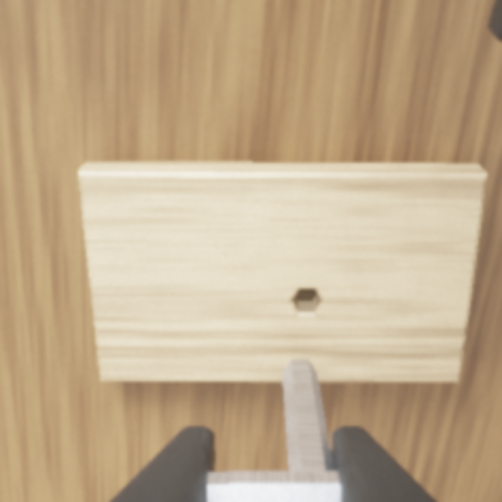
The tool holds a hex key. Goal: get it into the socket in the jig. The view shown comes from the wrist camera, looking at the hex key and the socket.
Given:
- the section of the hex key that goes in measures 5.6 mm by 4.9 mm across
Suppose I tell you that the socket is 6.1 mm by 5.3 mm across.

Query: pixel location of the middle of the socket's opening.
(307, 301)
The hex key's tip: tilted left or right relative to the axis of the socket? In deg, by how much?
1° left
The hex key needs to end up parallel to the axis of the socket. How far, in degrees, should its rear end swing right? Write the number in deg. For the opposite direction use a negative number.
-1
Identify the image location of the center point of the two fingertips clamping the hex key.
(273, 445)
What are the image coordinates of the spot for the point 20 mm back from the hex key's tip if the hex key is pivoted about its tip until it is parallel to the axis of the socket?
(304, 441)
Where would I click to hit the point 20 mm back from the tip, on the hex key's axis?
(306, 431)
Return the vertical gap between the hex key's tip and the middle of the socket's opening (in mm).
34.4
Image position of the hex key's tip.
(299, 372)
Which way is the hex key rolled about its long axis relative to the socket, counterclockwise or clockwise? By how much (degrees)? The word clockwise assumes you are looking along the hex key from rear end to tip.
0°
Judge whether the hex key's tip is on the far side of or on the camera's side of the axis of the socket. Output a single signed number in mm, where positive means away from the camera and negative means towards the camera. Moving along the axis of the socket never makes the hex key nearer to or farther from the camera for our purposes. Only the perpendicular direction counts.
-3.0
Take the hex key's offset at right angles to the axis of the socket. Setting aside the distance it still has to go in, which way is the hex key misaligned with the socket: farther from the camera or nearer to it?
Nearer
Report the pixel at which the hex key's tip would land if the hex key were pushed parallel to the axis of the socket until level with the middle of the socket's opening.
(293, 289)
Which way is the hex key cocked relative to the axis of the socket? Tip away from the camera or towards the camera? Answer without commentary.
Away
